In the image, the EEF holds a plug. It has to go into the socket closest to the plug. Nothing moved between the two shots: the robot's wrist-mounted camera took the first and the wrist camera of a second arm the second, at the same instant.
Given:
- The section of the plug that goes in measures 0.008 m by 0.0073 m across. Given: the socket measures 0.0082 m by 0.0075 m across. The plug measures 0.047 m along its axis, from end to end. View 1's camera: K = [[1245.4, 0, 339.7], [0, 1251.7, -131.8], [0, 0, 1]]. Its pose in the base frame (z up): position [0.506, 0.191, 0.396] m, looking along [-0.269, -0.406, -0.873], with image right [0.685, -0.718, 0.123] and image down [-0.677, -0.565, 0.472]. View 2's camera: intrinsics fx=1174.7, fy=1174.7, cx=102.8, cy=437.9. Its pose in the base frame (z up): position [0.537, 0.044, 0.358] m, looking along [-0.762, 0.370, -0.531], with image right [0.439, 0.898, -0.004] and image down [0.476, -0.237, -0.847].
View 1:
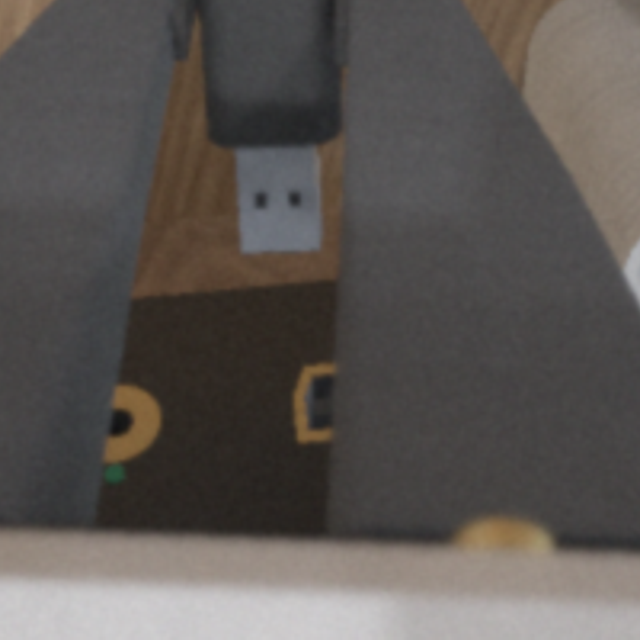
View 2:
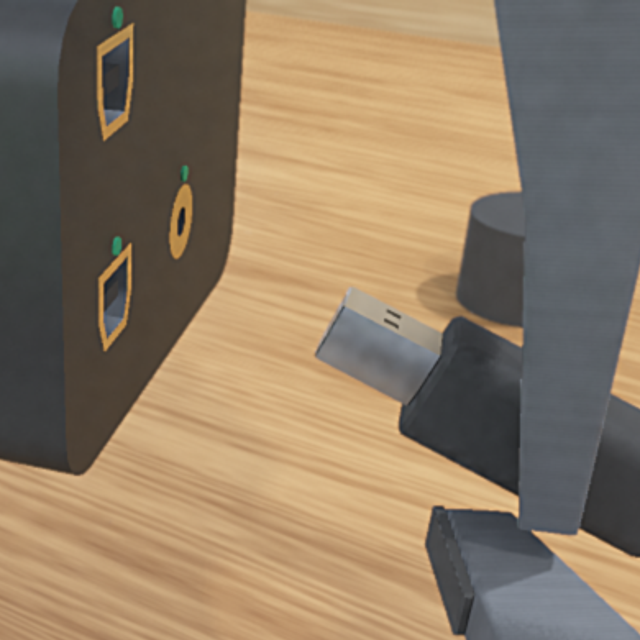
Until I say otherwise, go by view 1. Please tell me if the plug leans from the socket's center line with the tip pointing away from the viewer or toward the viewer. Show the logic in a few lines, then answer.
Tip at [283, 238]
20 mm back along its center line: [272, 53]
If it were straight, that would be at [280, 87]
The difference has a component of 44.5 px away from the viewer
At about 6.13 px/mm, that's 44.5 / 6.13 = 7.3 mm
Its back end leans asin(7.3 / 20) = 21° that way, so its tip points toward the viewer
Final answer: toward
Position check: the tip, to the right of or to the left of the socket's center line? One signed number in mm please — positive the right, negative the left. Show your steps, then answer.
Tip at [283, 238], socket at [340, 399]
Gap along the axis ≈ 23.9 mm
Pushed straight in, it lands at [287, 393]
Its miss has a component of 52.9 px to the left
Scale that way ≈ 8.72 px/mm
Offset = 52.9 / 8.72 = 6.1 mm
Final answer: -6.1
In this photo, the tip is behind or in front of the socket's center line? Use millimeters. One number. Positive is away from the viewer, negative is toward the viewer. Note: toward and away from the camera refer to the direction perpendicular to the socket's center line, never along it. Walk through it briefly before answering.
View 1: tip at [283, 238], socket at [340, 399]
View 2: tip at [331, 322], socket at [115, 299]
Let g be the gap along the axis, d the offset away from view 1's camera, and s the offset to the right in view 1
s ≈ -6.1 mm
In view 1 it looks 15.6 mm out along the axis: 0.62 g + 0.78 d + 0.02 s = 15.6
In view 2 it looks 24.6 mm out along the axis: 0.95 g + 0.11 d - 0.29 s = 24.6
Solving: g = 23.9 mm, d = 1.2 mm
Final answer: +1.2
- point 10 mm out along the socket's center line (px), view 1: [340, 338]
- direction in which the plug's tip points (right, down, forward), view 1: [0.05, 0.99, 0.12]
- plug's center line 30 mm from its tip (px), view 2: [571, 448]
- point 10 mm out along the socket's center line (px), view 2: [199, 312]
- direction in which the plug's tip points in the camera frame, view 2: [-0.88, -0.48, 0.08]
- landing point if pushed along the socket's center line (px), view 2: [132, 291]
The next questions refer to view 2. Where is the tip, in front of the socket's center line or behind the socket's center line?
behind
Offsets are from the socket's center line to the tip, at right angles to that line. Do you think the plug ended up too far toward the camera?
No
